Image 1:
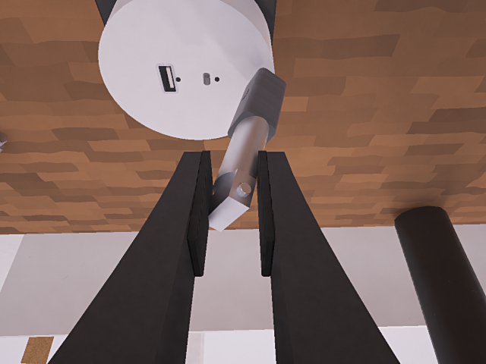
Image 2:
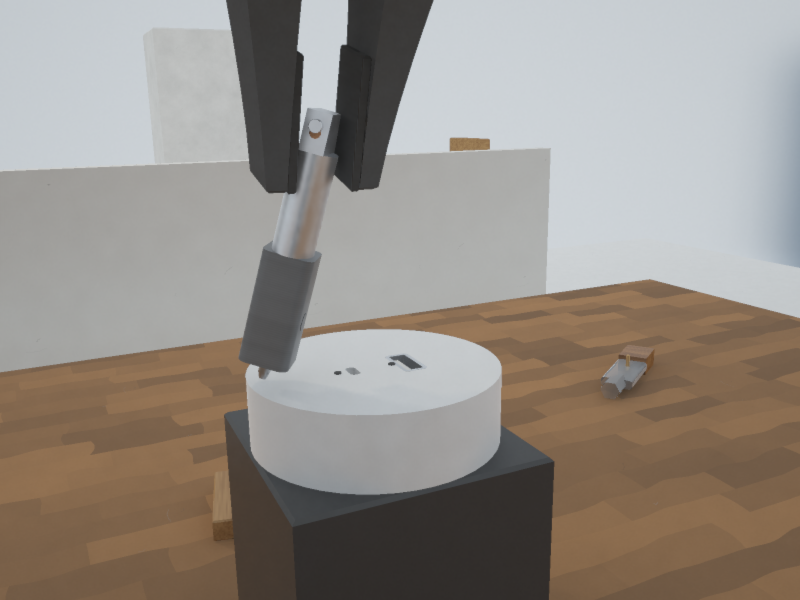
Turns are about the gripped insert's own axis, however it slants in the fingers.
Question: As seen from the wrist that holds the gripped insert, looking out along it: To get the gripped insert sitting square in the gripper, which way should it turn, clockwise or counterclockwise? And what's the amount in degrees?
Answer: 31.3° counterclockwise
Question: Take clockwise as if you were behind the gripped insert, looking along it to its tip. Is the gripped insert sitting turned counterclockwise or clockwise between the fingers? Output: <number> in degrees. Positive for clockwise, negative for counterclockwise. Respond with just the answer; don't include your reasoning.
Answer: 31.3
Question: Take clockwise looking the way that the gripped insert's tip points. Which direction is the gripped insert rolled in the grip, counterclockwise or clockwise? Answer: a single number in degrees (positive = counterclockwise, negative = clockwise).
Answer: -31.3
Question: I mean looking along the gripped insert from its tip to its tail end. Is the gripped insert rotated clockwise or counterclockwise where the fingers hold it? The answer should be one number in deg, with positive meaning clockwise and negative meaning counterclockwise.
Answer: -31.3
